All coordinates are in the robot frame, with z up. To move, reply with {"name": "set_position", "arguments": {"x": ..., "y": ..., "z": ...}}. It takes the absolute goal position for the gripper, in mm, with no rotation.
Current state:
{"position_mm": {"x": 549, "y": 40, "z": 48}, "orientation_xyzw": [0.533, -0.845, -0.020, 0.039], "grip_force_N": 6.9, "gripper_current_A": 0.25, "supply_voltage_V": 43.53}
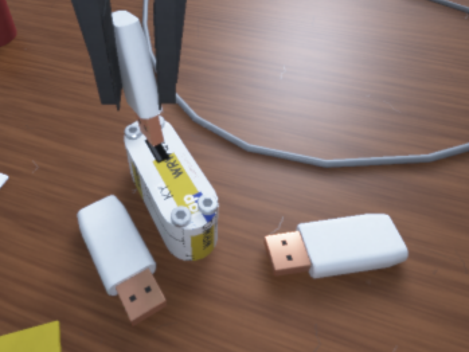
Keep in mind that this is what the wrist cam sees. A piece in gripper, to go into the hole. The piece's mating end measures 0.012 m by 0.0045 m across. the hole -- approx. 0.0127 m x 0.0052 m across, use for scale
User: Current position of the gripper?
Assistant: {"x": 549, "y": 40, "z": 48}

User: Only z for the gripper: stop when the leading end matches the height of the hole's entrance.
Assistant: {"name": "set_position", "arguments": {"x": 549, "y": 40, "z": 36}}

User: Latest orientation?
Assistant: [0.533, -0.845, -0.020, 0.039]
